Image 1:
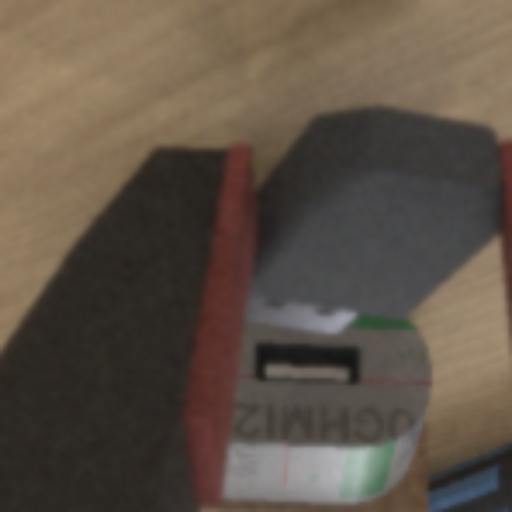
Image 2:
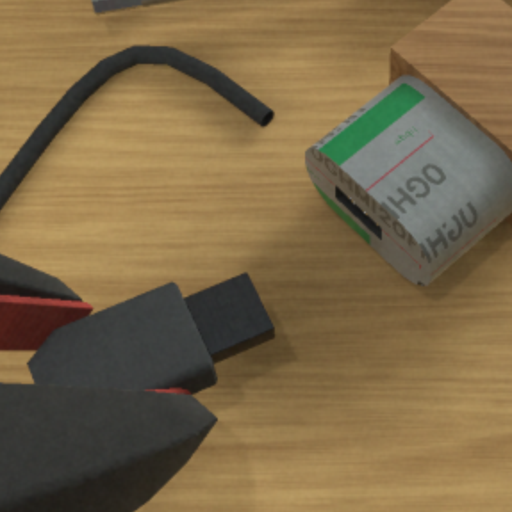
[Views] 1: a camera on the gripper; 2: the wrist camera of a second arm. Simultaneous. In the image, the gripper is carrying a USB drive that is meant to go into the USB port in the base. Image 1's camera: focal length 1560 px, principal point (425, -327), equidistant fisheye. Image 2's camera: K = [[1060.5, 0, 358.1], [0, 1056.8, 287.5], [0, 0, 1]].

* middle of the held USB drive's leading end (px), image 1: (282, 307)
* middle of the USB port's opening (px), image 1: (307, 363)
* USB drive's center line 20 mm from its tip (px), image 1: (351, 235)
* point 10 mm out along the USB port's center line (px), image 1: (310, 331)
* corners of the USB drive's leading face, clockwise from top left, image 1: (227, 277), (338, 296), (337, 335), (225, 317)
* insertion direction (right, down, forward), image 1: [-0.10, 0.73, 0.68]
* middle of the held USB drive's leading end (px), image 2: (261, 304)
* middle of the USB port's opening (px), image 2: (358, 212)
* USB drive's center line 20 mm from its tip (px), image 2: (153, 350)
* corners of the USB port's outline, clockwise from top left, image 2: (335, 184), (381, 228), (381, 240), (335, 197)
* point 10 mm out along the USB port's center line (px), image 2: (318, 245)
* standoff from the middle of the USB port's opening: 26.2 mm
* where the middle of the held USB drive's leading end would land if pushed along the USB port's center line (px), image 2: (371, 214)
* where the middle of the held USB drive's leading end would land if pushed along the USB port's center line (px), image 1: (277, 393)
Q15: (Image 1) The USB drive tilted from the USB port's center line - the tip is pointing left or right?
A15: left
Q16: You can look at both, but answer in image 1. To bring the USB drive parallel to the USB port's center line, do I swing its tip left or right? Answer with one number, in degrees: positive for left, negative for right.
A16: -17.1
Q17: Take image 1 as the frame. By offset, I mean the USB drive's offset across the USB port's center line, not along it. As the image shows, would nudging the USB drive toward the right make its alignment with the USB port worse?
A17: No
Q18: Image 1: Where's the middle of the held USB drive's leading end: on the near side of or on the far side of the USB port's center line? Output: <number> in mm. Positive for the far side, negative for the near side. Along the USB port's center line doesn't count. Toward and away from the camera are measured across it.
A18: -4.3
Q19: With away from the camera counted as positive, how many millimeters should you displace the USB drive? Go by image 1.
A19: 4.3 mm
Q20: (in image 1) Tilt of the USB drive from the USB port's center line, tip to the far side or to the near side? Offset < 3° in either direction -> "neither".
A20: neither
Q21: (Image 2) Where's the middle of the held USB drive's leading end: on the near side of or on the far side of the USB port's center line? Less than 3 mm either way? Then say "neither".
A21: near side
